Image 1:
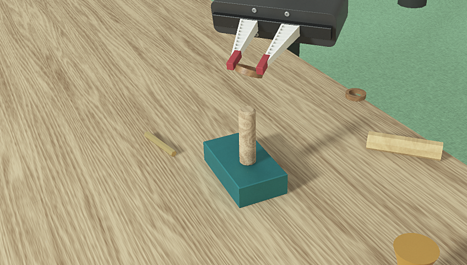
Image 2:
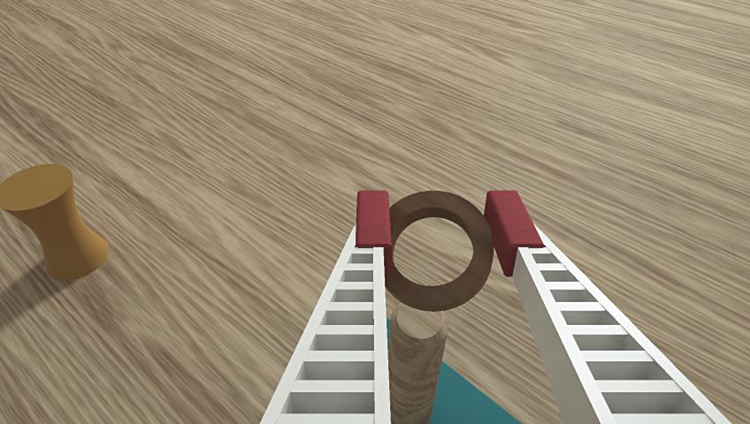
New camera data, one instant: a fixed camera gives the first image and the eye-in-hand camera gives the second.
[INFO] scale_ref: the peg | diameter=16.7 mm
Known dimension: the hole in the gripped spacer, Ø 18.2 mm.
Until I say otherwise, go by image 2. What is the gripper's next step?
Swing the gripped spacer's top 6° right and 23° farther from the camera, pivoting on its bottom. Move the gripped spacer 1 mm left and 5 mm farther from the camera. Then guide it straight on.
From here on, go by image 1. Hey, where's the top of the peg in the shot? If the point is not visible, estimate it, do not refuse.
(247, 109)
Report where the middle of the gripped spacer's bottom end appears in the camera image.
(248, 74)
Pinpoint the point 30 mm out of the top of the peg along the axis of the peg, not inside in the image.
(246, 80)
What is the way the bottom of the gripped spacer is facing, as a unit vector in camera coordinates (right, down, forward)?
[-0.28, 0.93, 0.25]
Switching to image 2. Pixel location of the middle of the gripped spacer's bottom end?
(432, 254)
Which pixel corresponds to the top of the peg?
(419, 318)
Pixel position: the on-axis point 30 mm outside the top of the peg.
(428, 248)
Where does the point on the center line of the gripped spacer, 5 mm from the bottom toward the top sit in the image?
(431, 246)
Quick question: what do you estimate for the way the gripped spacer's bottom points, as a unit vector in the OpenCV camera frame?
[0.18, 0.41, 0.90]
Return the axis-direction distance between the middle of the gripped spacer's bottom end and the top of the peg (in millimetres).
34
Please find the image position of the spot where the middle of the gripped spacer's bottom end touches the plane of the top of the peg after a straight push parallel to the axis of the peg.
(422, 336)
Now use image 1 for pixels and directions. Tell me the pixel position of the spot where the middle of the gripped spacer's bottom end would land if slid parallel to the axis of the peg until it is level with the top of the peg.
(248, 106)
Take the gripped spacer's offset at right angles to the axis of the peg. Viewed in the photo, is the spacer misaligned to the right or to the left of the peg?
Right
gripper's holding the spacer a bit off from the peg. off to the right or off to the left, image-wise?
to the right
